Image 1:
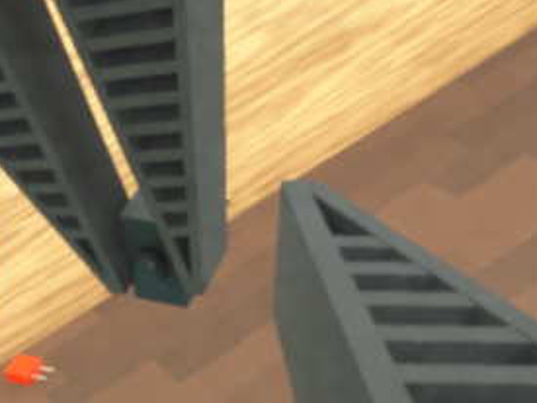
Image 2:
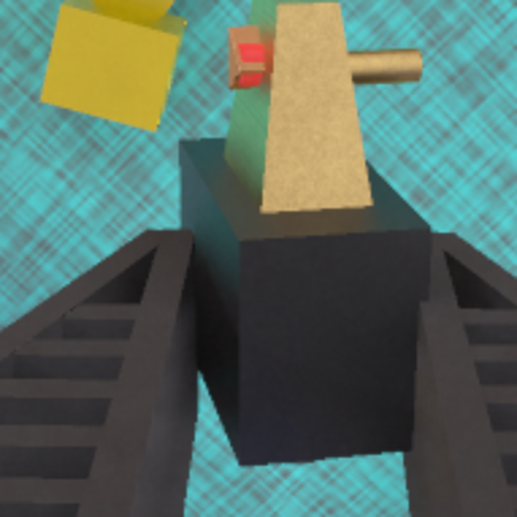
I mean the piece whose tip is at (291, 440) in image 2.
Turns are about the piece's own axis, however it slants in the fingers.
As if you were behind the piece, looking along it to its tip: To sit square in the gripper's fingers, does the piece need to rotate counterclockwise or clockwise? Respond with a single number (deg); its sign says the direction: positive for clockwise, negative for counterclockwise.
13
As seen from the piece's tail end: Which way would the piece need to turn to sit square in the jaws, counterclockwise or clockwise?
Clockwise
